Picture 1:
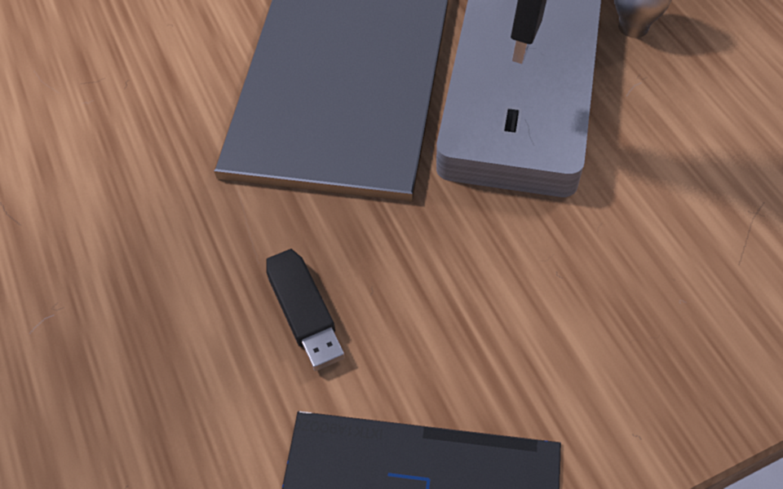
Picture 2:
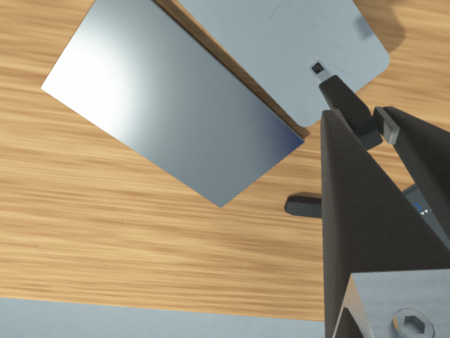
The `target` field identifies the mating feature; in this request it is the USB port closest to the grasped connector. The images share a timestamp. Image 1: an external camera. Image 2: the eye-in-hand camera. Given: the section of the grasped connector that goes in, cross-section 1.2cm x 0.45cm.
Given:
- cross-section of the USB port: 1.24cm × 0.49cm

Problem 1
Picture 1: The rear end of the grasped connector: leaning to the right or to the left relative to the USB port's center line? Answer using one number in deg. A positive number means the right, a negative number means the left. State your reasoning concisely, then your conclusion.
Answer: Tip at (521, 52)
20 mm back along its center line: (529, 13)
If it were straight, that would be at (526, 13)
The difference has a component of 2.8 px to the right
At about 2.74 px/mm, that's 2.8 / 2.74 = 1.0 mm
Its rear end leans asin(1.0 / 20) = 3° that way, so its tip points to the left
Final answer: 3

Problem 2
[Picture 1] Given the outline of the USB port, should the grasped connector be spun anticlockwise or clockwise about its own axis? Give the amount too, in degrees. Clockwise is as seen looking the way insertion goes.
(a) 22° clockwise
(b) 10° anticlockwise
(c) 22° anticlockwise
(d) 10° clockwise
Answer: b

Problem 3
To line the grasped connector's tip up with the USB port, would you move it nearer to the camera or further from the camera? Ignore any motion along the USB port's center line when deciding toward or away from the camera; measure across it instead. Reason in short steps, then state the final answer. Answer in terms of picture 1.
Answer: Picture 1: tip at (521, 52), USB port at (511, 120)
Picture 2: tip at (325, 82), USB port at (321, 72)
Let g be the gap along the axis, d the offset away from picture 1's camera, and s the offset to the right in picture 1
s ≈ 0.0 mm
In picture 1 it looks 26.3 mm out along the axis: 0.65 g + 0.76 d = 26.3
In picture 2 it looks 4.9 mm out along the axis: 0.44 g - 0.89 d - 0.09 s = 4.9
Solving: g = 29.7 mm, d = 9.2 mm
Final answer: nearer

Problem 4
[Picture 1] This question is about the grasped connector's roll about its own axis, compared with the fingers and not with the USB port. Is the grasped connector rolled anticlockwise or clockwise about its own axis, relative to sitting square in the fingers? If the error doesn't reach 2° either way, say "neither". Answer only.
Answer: anticlockwise
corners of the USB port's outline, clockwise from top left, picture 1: (507, 108), (519, 110), (515, 132), (503, 131)
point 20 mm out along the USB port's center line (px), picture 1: (516, 87)
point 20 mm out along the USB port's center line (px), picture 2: (331, 87)
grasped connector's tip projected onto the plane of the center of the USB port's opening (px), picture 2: (311, 61)
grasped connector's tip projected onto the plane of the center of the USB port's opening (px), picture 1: (514, 103)

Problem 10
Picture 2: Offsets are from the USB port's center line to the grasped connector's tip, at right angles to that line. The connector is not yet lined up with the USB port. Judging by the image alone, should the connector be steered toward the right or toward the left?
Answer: Toward the right

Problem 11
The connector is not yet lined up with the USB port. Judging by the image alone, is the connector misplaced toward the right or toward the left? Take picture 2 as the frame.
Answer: Toward the left
